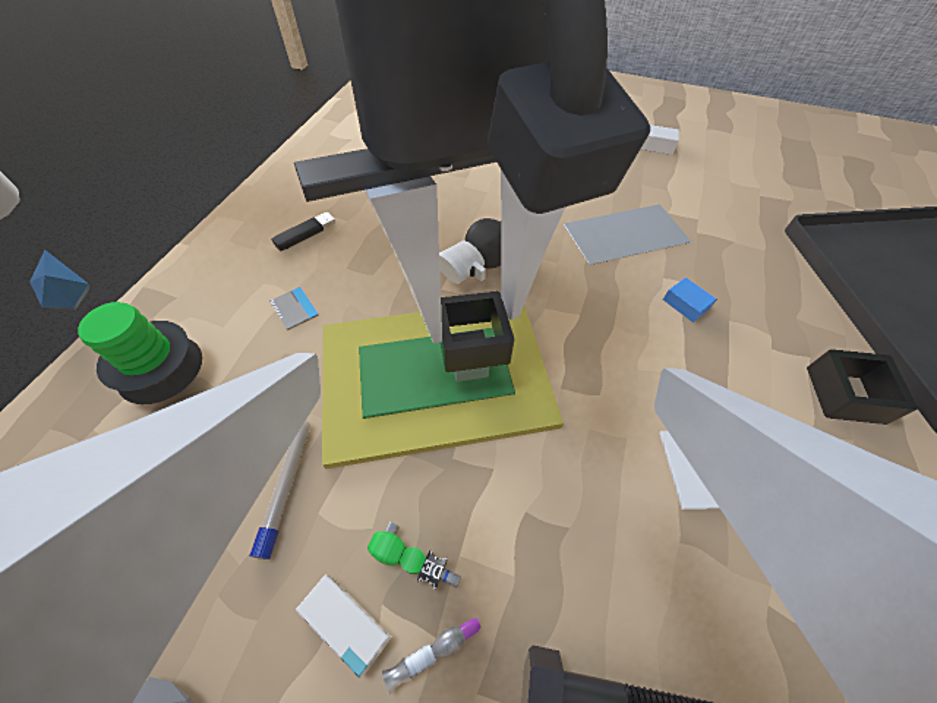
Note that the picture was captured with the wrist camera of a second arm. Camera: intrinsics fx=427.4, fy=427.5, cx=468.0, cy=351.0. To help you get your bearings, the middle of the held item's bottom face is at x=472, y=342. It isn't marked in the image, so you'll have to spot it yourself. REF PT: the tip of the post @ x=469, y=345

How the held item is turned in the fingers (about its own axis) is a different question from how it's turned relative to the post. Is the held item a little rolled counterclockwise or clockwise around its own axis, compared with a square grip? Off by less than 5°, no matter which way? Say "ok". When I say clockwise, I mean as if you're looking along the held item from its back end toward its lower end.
Clockwise
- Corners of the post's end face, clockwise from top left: x=449, y=334, x=483, y=329, x=490, y=357, x=455, y=362
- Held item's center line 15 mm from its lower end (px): x=473, y=326
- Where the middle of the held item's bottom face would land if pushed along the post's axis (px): x=472, y=343
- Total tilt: 3.2°
